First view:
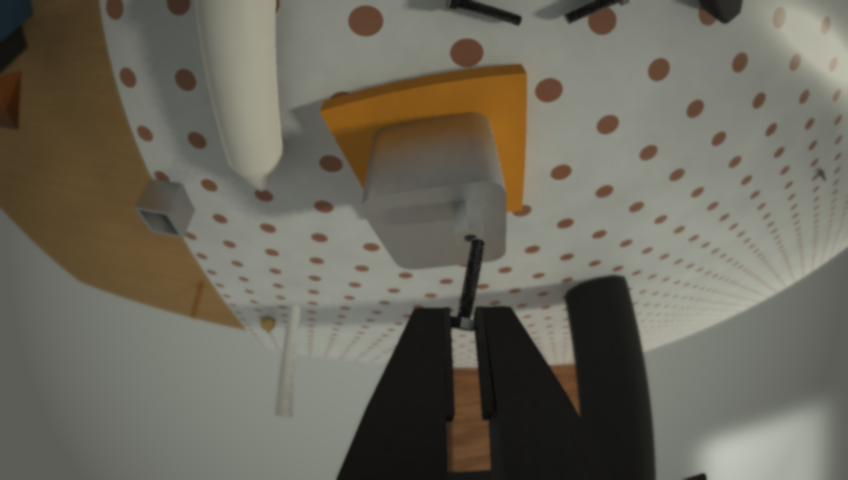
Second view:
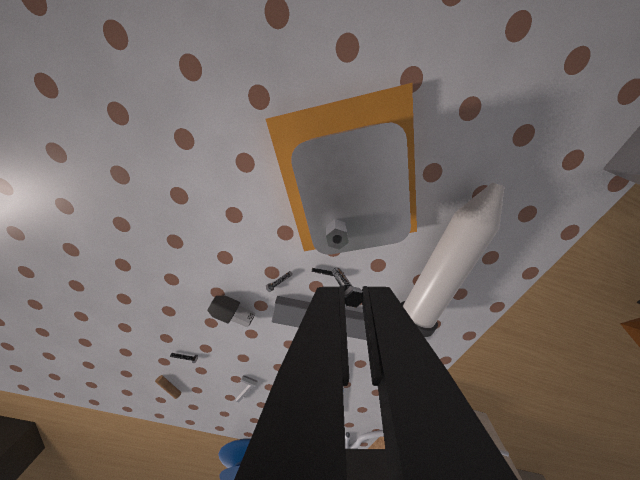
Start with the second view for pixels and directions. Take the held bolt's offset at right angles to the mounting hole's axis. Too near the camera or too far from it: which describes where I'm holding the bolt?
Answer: Too far from it.

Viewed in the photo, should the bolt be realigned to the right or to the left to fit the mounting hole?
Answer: Right

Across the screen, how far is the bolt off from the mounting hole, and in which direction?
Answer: 1.0 mm to the left

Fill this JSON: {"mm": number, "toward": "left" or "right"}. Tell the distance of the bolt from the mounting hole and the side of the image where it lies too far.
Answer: {"mm": 1.0, "toward": "left"}

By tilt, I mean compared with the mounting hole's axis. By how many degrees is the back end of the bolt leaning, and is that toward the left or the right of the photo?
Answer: 13.8°, toward the right.

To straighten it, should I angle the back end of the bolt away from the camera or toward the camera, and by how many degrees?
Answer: Away from the camera, 11.3 degrees
